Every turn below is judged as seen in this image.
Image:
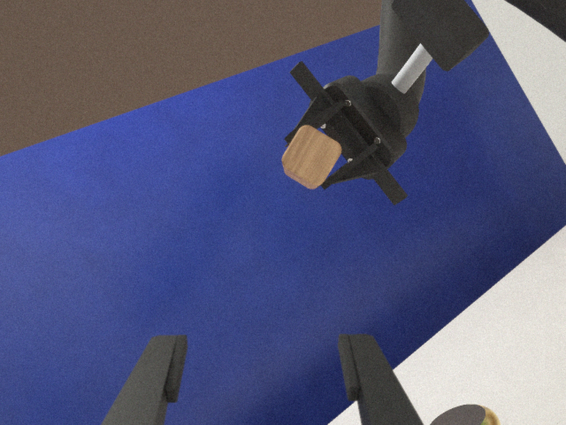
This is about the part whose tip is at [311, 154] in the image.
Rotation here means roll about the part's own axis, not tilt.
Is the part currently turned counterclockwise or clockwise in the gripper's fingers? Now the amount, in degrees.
Counterclockwise, 20°
